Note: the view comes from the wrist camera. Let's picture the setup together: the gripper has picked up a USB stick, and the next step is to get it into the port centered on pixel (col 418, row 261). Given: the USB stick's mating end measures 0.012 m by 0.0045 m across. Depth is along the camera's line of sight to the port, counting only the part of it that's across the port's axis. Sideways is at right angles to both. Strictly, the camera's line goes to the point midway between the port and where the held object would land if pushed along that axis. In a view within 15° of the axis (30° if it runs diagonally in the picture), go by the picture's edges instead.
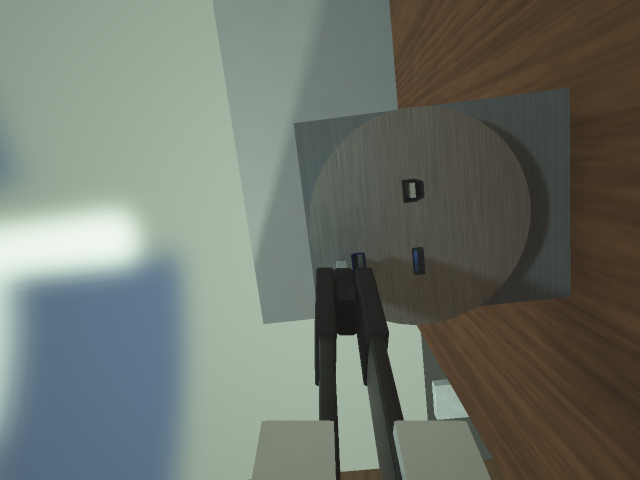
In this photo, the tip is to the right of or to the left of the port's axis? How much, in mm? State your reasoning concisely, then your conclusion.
Tip at (340, 274), port at (418, 261)
Gap along the axis ≈ 8.1 mm
Pushed straight in, it lands at (340, 269)
Its miss has a component of 72.5 px left
Scale that way ≈ 2.24 px/mm
Offset = 72.5 / 2.24 = 32.4 mm
Final answer: 32.4 mm left
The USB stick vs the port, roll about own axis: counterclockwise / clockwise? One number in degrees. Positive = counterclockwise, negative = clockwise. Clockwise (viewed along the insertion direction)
-7
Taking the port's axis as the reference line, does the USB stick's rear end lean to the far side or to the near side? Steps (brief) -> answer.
If it were straight, the USB stick would be seen about 16° from end-on
It's seen about 21° from end-on
Its rear end leans 21 - 16 = 5° to the far side, so its tip points to the near side
Final answer: far side
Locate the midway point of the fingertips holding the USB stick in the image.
(343, 290)
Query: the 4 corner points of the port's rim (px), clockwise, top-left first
(411, 247), (423, 246), (425, 274), (413, 275)
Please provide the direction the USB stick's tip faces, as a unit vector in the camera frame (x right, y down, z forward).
[0.00, -0.27, 0.96]
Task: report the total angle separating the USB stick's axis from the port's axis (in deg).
6
